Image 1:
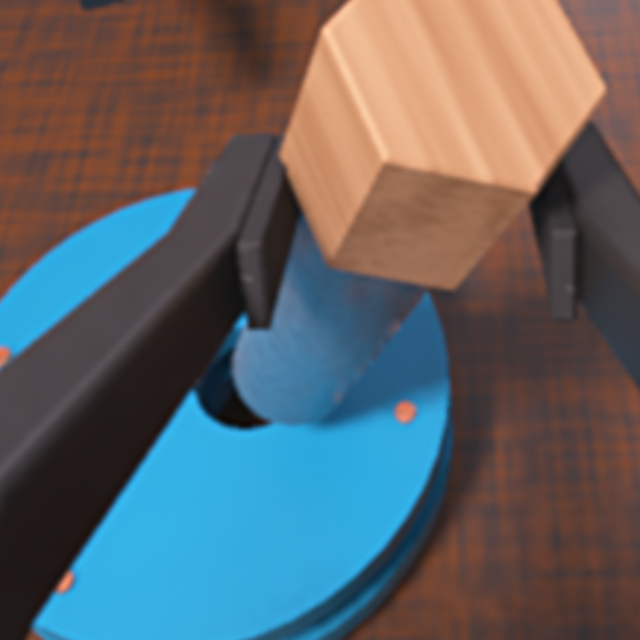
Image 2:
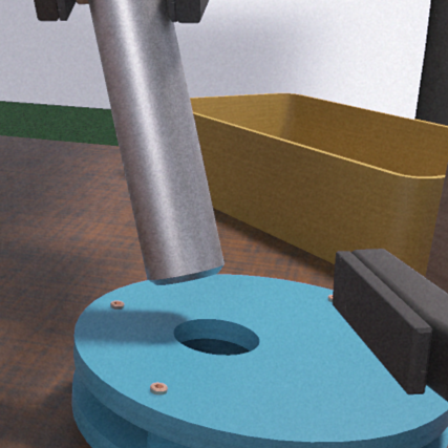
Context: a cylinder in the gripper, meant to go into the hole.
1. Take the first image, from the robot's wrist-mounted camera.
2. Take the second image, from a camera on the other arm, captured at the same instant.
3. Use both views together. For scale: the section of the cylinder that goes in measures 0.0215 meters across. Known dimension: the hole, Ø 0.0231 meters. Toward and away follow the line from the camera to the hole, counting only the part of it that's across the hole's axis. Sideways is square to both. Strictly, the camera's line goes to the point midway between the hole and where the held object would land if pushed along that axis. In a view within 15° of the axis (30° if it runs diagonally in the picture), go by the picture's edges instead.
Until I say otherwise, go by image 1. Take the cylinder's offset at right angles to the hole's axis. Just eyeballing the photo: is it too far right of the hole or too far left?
It's too far right.
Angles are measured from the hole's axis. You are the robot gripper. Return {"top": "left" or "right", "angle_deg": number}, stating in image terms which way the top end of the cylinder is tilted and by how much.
{"top": "right", "angle_deg": 13}
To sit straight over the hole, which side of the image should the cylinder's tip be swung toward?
Right
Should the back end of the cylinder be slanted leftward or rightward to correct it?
It should be slanted leftward.
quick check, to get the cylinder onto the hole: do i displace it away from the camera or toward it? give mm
away from the camera, 9.5 mm
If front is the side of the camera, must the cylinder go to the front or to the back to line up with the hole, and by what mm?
To the back, 9.5 mm.
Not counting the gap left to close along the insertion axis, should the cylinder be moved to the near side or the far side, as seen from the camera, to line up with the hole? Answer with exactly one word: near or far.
far
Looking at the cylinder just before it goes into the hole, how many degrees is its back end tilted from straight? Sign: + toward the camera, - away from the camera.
+19°
